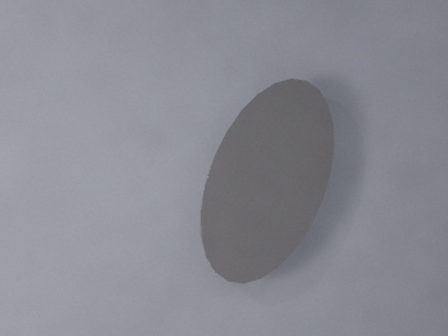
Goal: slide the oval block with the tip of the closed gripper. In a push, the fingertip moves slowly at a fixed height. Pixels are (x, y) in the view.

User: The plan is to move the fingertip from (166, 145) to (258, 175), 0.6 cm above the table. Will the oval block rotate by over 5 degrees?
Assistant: No.
